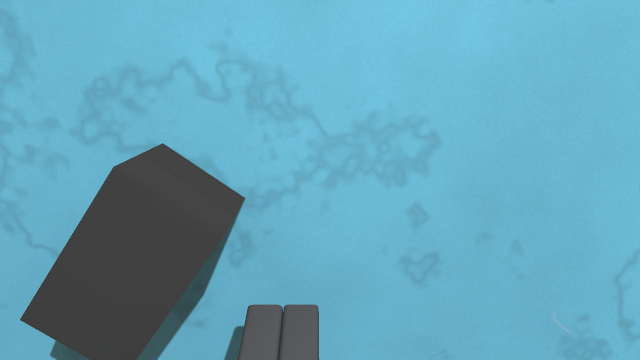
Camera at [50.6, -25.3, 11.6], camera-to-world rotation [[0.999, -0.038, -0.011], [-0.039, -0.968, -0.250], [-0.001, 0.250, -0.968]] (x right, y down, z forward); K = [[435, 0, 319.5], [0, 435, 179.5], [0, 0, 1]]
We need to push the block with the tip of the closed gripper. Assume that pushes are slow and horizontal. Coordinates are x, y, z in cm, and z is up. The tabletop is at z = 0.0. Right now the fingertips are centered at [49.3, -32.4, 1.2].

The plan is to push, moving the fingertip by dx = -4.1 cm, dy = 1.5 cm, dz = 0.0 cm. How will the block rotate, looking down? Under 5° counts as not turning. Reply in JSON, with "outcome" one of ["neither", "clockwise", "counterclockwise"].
{"outcome": "clockwise"}

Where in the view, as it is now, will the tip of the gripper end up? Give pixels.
[128, 294]

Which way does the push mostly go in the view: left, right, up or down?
left

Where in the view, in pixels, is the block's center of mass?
[144, 252]

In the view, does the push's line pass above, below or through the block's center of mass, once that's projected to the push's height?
Below it

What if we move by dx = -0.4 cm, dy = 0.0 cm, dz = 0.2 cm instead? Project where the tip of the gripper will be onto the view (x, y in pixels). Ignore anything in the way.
[268, 344]
